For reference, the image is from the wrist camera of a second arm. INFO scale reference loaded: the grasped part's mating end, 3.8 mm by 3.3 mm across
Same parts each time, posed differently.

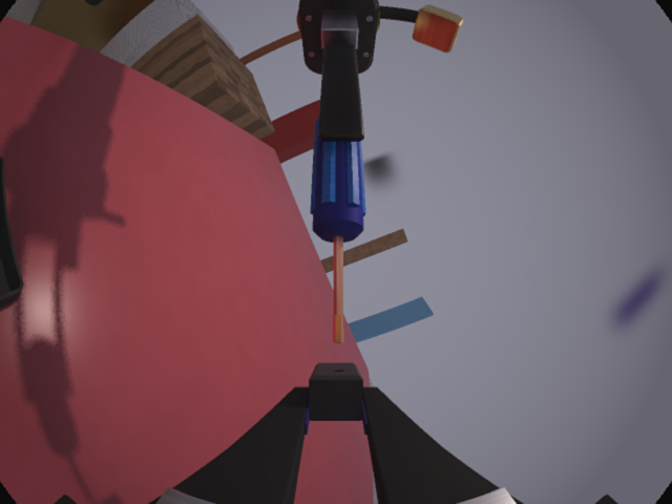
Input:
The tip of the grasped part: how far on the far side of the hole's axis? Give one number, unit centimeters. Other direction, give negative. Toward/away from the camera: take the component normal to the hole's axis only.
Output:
0.00
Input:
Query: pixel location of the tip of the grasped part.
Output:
x=338, y=342

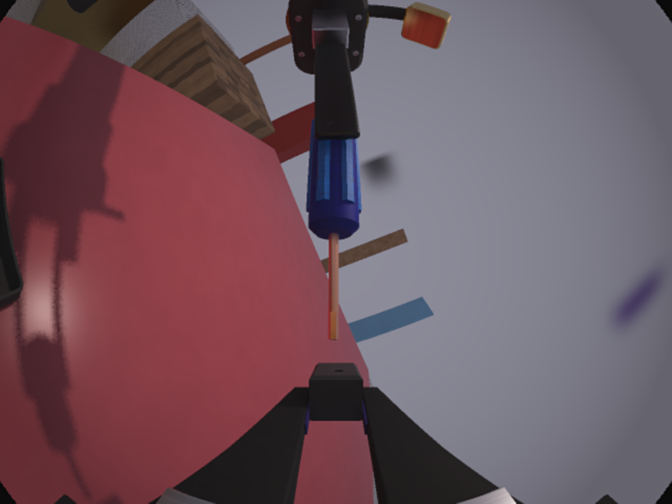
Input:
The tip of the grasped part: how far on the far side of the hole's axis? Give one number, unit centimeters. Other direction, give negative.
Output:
-0.01
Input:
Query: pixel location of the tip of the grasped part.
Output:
x=333, y=339

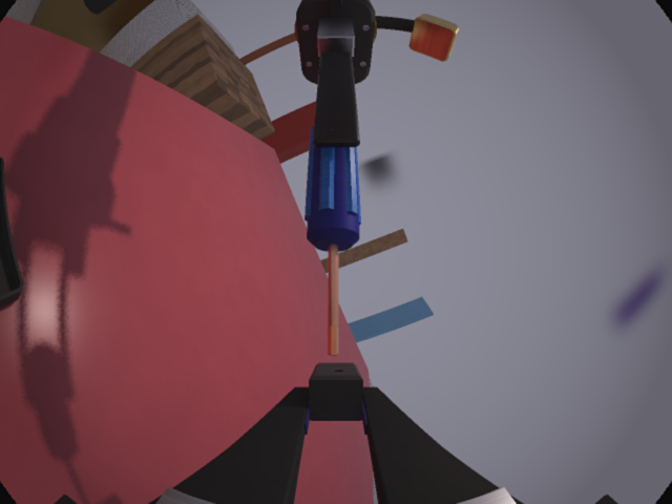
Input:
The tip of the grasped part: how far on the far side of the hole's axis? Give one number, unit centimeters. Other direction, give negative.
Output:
-0.40
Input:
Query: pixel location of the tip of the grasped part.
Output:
x=333, y=354

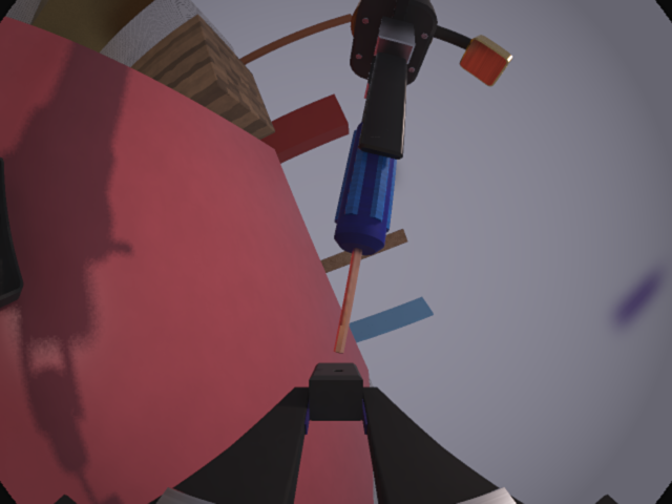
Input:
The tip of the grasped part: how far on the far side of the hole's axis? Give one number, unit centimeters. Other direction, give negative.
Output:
0.13
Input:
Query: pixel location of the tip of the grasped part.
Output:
x=338, y=352

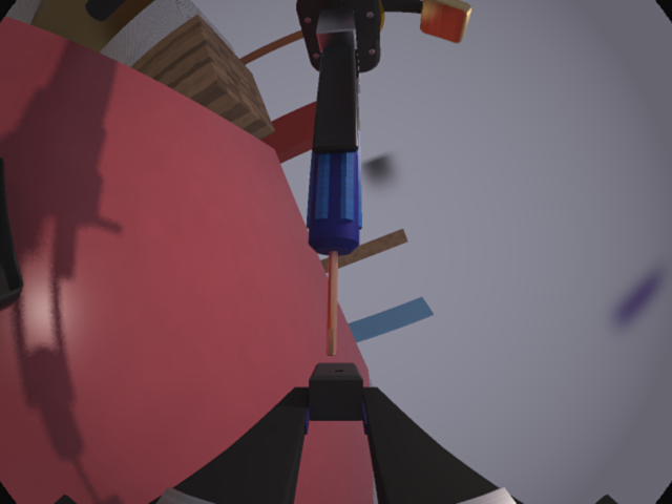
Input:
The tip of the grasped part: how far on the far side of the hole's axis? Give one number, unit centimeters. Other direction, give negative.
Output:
0.39
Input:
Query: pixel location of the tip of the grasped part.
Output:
x=331, y=355

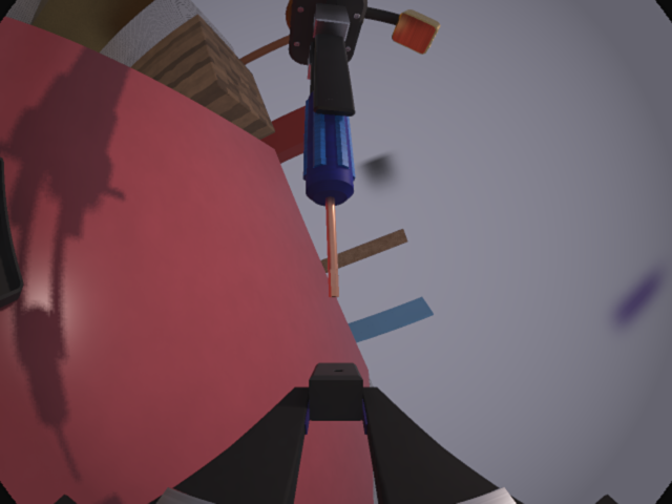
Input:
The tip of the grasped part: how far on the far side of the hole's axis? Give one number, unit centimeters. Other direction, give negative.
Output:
-0.09
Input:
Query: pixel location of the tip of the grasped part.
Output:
x=334, y=297

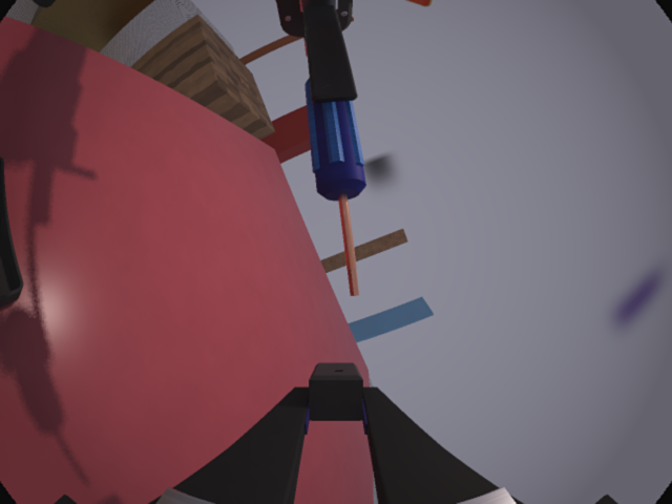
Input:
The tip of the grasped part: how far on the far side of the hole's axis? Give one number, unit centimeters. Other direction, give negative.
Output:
0.37
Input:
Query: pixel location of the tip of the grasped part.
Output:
x=354, y=295

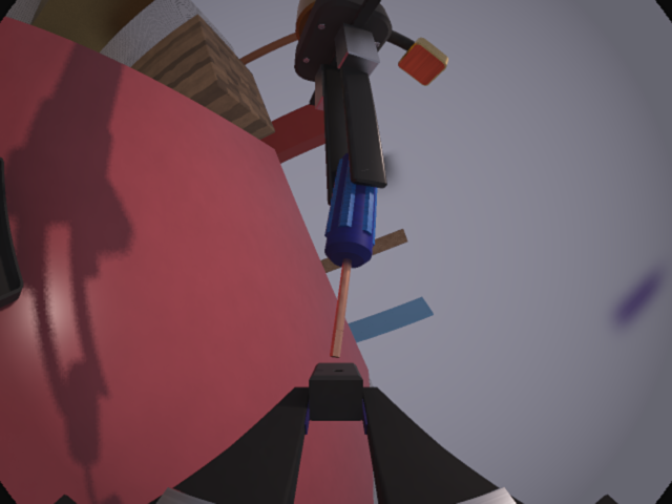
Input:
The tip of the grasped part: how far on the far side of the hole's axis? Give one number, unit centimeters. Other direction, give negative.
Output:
-0.01
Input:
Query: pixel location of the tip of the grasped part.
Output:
x=334, y=357
